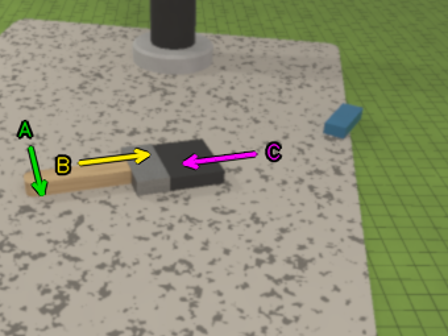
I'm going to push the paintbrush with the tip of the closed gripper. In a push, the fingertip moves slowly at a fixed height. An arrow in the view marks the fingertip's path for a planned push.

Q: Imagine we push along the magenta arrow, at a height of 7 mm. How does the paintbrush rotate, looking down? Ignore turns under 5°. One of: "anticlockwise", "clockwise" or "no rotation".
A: no rotation
